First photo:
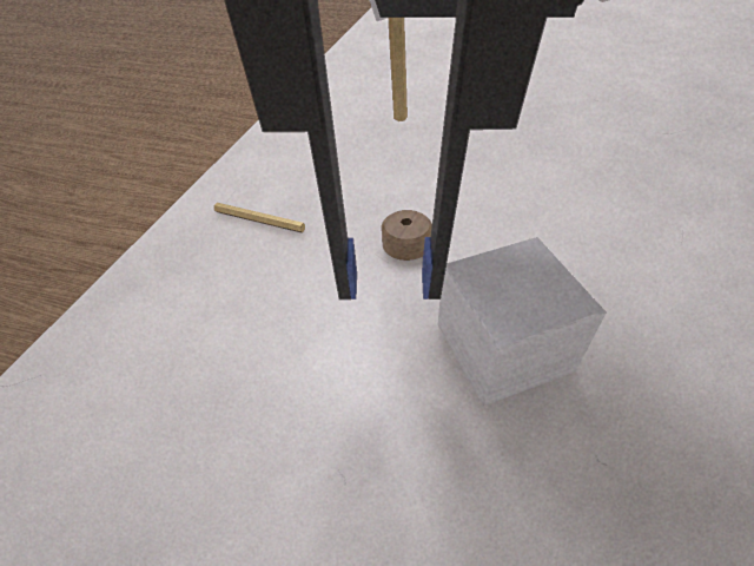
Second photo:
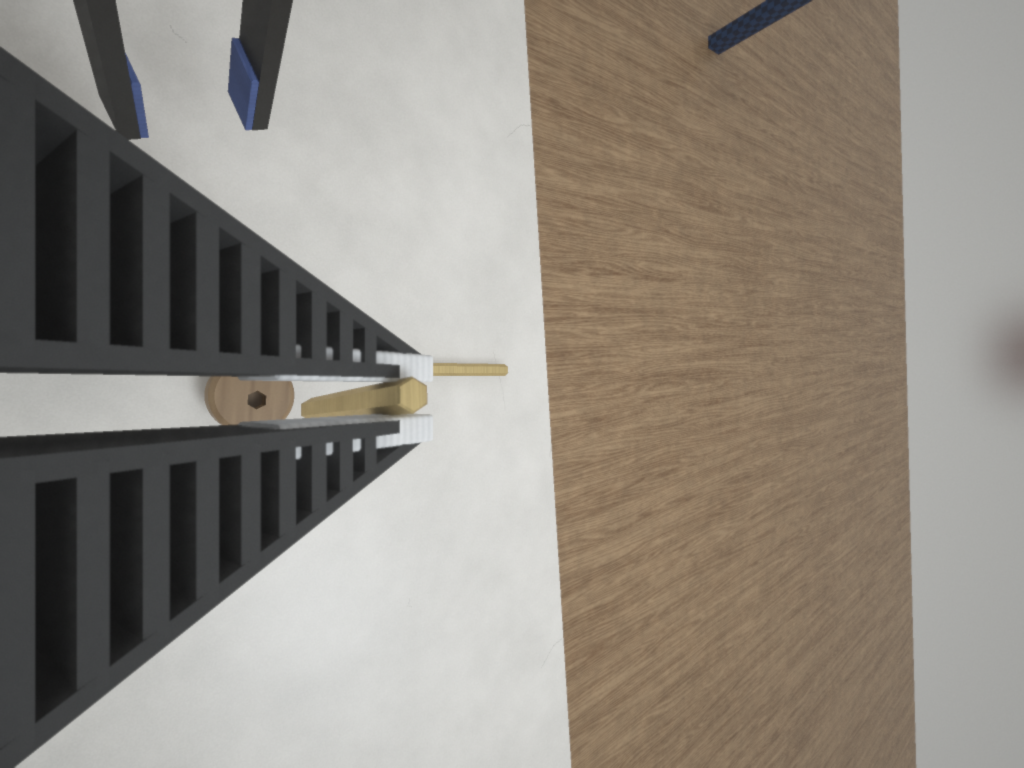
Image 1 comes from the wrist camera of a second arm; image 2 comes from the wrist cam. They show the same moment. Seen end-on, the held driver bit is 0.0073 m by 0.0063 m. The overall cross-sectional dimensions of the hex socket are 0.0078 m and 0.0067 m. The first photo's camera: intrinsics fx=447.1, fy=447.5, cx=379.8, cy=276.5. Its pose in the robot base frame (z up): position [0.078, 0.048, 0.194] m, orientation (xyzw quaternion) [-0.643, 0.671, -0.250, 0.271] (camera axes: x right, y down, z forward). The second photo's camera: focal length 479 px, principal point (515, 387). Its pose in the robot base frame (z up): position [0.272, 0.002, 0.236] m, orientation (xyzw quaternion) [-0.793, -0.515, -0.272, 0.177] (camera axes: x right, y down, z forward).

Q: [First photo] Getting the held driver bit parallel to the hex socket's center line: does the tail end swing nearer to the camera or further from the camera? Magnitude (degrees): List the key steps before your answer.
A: Tip at (400, 118)
30 mm back along its center line: (398, 59)
If it were straight, that would be at (400, 57)
The difference has a component of 1.8 px nearer to the camera
At about 0.86 px/mm, that's 1.8 / 0.86 = 2.1 mm
Its tail end leans asin(2.1 / 30) = 4° that way, so its tip points further from the camera
So: Further, 4 degrees
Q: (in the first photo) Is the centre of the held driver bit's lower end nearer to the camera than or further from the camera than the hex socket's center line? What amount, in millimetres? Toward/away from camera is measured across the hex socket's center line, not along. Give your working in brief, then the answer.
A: Tip at (400, 118), hex socket at (406, 221)
Gap along the axis ≈ 66.2 mm
Pushed straight in, it lands at (401, 218)
Its miss has a component of 3.0 px further from the camera
Scale that way ≈ 1.04 px/mm
Offset = 3.0 / 1.04 = 2.9 mm
So: Further, 2.9 mm
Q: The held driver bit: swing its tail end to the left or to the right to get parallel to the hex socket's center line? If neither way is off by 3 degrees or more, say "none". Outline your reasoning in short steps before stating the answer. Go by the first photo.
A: Tip at (400, 118)
30 mm back along its center line: (398, 59)
If it were straight, that would be at (400, 57)
The difference has a component of 2.1 px to the left
At about 2.16 px/mm, that's 2.1 / 2.16 = 1.0 mm
Its tail end leans asin(1.0 / 30) = 2° that way, so its tip points to the right
So: none
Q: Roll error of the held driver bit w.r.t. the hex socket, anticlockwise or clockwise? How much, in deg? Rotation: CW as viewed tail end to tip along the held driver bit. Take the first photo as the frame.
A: Anticlockwise, 4 degrees
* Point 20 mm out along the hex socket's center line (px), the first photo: (406, 195)
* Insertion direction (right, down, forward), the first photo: [0.04, 0.68, 0.73]
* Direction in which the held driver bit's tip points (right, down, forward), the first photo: [0.08, 0.63, 0.77]
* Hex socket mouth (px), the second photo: (257, 399)
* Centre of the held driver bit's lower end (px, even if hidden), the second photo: (311, 409)
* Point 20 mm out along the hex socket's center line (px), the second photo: (266, 401)
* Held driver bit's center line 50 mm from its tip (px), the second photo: (374, 400)
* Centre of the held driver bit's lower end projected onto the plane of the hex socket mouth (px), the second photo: (267, 403)
